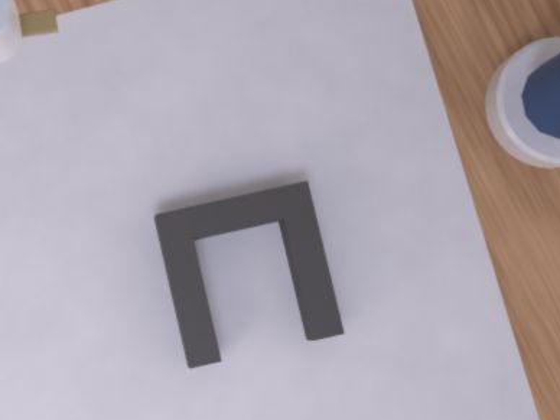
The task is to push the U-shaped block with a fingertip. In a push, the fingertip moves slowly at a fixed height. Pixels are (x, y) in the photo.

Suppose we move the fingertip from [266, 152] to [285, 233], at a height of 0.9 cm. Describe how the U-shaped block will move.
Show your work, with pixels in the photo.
In the photo, it goes mostly down.
The center of mass is at [243, 260].
The push's line passes right of the center of mass.
Pushing down, right of the center of mass, turns it clockwise.
Answer: It slides, and turns clockwise by about 20° (seen from above).
